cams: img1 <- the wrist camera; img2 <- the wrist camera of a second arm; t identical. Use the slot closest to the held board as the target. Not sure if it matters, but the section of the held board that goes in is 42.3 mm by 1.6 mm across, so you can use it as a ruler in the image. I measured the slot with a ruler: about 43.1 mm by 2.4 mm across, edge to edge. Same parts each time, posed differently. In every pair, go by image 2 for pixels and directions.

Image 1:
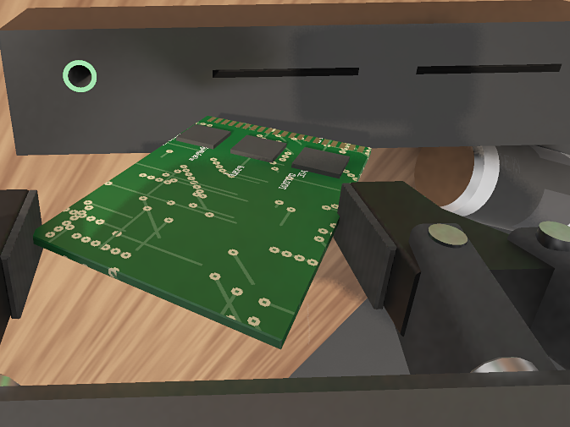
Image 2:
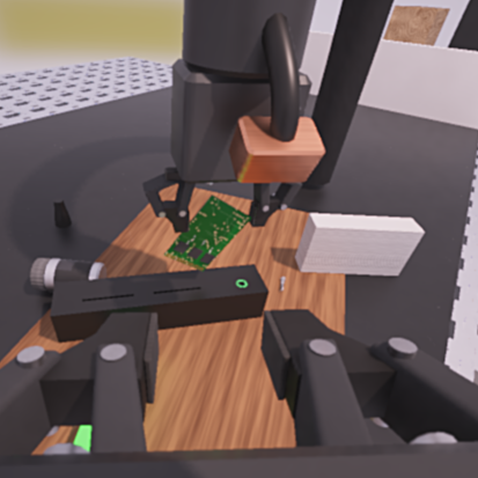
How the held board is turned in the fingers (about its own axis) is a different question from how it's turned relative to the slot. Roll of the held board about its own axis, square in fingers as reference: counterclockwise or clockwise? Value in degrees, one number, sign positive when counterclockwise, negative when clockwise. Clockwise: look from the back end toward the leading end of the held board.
-1.0
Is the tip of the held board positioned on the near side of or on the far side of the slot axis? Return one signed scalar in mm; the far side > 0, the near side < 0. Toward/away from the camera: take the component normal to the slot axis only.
9.6
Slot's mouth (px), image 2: (177, 290)
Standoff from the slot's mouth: 23.7 mm

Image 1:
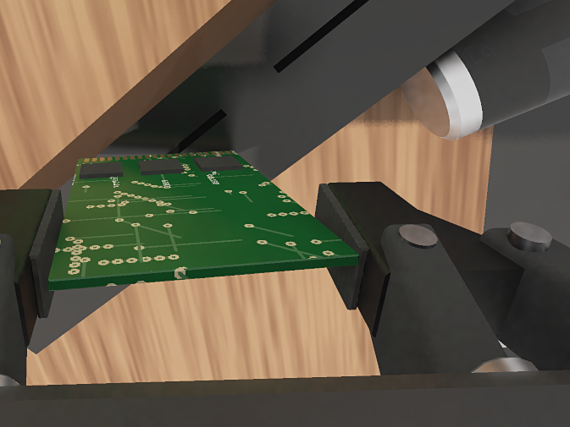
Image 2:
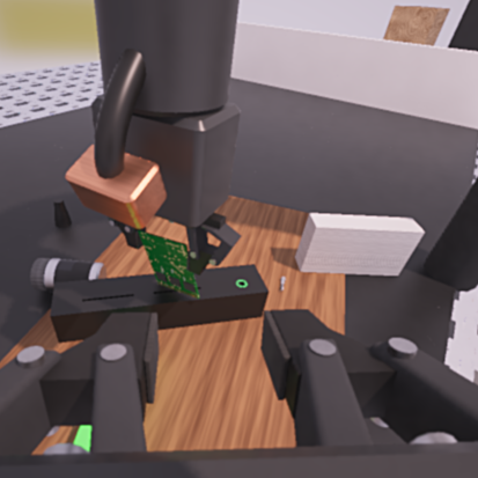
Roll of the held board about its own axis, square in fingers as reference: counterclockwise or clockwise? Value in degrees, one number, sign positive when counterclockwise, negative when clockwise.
0.6
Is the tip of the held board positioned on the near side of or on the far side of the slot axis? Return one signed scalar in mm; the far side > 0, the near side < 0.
-3.1
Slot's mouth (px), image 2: (177, 290)
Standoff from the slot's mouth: 2.8 mm

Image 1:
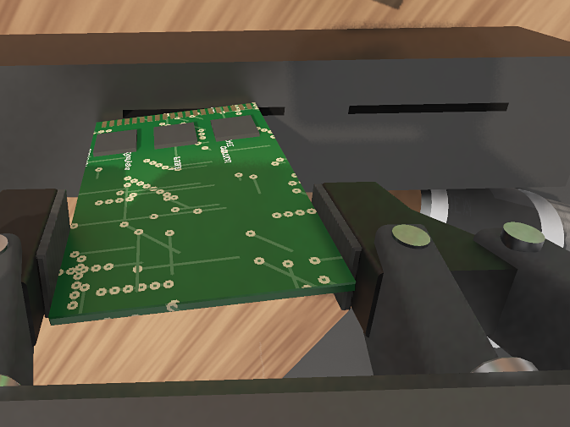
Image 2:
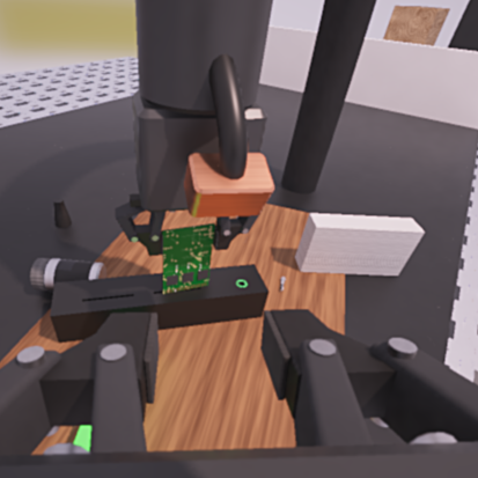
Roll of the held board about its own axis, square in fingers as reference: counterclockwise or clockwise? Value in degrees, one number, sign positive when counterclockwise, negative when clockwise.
6.4
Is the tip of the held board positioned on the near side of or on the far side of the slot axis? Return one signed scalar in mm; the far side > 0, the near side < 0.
2.0
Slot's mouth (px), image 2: (177, 290)
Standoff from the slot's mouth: 0.3 mm

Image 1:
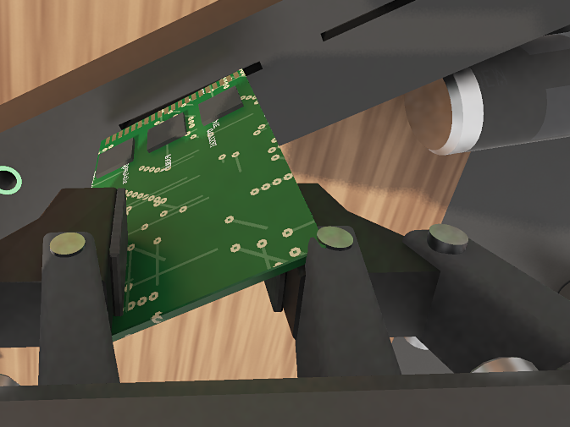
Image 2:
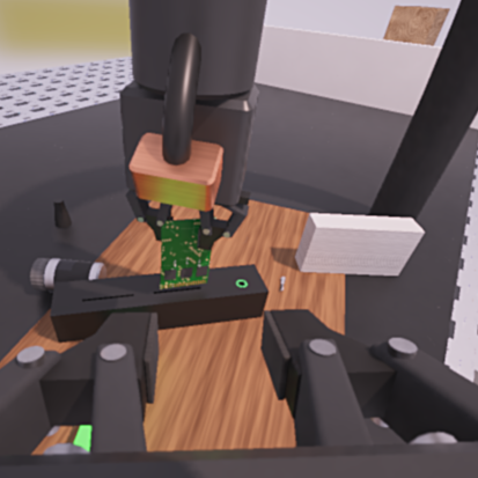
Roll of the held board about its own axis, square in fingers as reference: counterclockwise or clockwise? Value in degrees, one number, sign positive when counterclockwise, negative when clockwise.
28.7
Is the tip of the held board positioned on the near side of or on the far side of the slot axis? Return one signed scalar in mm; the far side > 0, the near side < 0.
-1.2
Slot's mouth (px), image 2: (177, 290)
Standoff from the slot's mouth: 7.7 mm

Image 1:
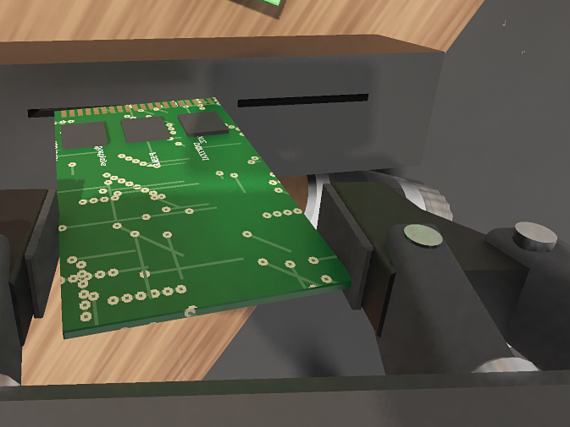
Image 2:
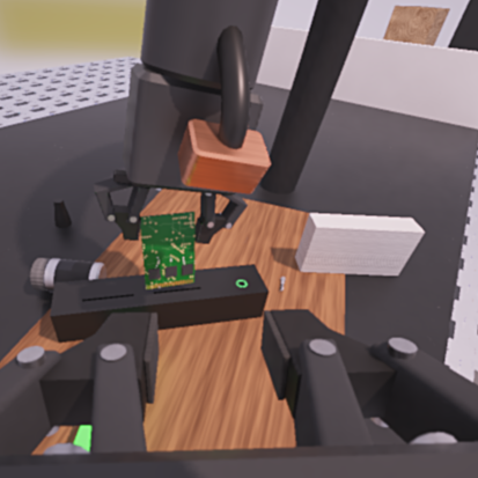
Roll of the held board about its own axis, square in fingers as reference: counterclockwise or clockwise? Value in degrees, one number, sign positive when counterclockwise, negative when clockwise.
-1.1
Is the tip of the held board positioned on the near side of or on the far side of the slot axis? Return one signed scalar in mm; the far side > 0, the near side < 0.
-5.4
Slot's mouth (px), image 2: (177, 290)
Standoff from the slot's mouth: 11.0 mm

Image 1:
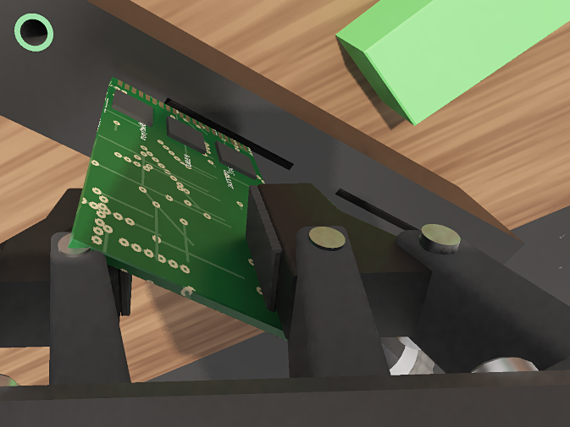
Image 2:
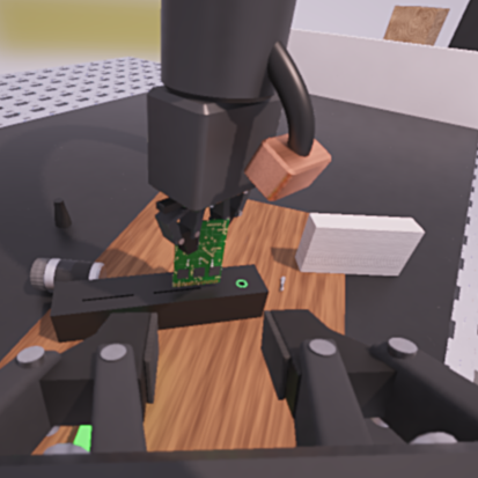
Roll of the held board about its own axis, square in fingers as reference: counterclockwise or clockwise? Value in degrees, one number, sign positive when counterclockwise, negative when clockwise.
-30.3
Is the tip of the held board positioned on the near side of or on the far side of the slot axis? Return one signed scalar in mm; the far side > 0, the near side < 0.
3.8
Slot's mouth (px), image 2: (177, 290)
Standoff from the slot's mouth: 5.5 mm
